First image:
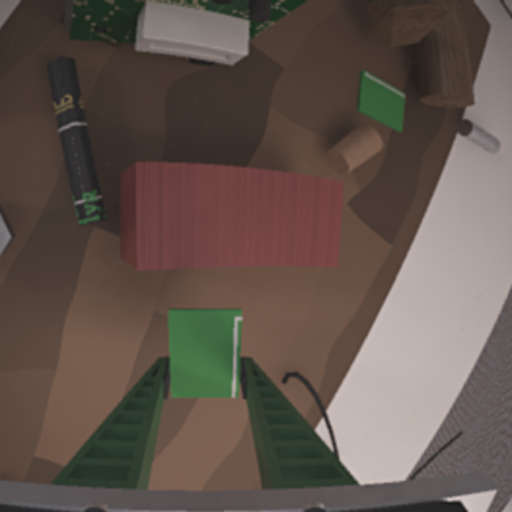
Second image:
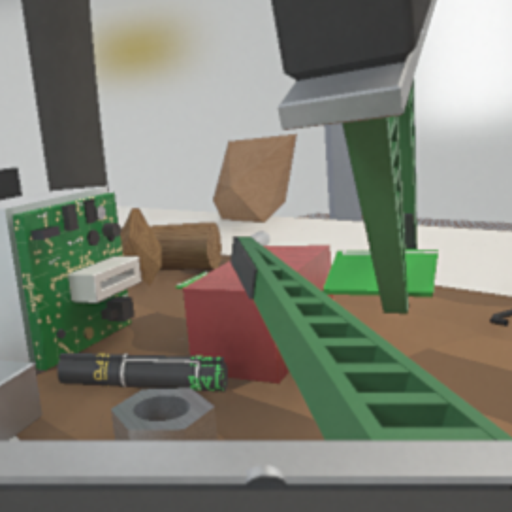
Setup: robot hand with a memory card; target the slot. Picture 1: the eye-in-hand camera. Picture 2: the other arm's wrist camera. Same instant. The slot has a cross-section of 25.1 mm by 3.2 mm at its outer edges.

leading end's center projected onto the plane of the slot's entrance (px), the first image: (219, 52)
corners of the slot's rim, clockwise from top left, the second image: (101, 282), (134, 268), (135, 275), (102, 289)
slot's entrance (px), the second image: (119, 278)
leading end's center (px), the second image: (330, 271)
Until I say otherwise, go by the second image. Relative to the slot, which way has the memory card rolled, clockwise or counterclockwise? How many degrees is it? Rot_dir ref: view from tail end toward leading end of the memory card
counterclockwise, 21°
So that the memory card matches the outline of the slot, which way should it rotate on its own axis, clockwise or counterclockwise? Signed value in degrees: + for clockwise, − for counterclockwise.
21
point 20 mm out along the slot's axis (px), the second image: (158, 280)
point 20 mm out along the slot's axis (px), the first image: (187, 106)
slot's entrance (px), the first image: (191, 51)
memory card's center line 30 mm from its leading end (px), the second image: (428, 272)
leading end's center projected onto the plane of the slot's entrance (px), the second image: (129, 267)
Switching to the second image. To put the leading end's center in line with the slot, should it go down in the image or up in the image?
down
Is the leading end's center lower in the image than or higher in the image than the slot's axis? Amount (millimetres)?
higher, 4.9 mm
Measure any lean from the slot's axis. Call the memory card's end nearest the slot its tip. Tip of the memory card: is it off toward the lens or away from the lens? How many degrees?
Toward the lens, 3°
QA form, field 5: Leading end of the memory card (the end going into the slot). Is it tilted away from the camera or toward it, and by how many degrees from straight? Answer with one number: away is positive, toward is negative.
-3°
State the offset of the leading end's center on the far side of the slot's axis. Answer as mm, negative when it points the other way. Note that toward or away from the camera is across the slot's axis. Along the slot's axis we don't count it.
7.4
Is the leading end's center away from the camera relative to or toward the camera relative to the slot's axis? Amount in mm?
away, 7.4 mm
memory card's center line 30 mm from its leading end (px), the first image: (205, 391)
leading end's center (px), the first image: (205, 309)
